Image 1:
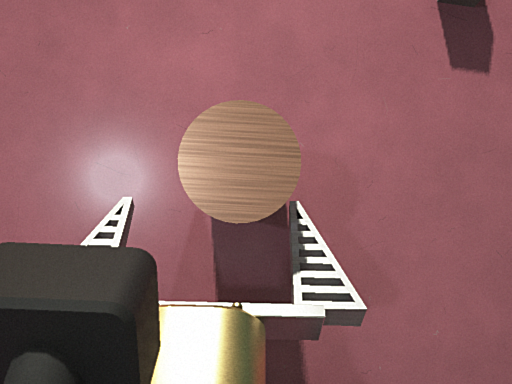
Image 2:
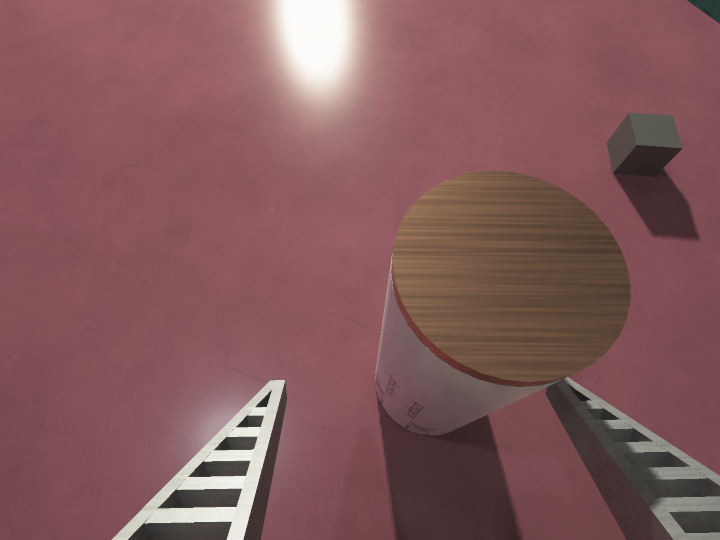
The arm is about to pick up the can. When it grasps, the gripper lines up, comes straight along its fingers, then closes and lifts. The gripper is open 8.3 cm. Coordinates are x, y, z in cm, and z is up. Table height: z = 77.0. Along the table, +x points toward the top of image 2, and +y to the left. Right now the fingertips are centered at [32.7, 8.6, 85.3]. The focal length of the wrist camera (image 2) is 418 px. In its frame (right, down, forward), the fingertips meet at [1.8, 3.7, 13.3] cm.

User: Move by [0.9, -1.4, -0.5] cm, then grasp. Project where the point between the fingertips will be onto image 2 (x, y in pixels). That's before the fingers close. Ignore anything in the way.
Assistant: [456, 362]

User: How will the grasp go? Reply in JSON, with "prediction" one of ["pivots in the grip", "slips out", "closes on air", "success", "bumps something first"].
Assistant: {"prediction": "success"}

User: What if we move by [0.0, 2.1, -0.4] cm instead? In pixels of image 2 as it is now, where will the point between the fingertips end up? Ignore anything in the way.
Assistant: [350, 389]

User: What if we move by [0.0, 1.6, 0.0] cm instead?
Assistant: [365, 387]

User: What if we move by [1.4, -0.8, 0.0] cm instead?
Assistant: [439, 343]
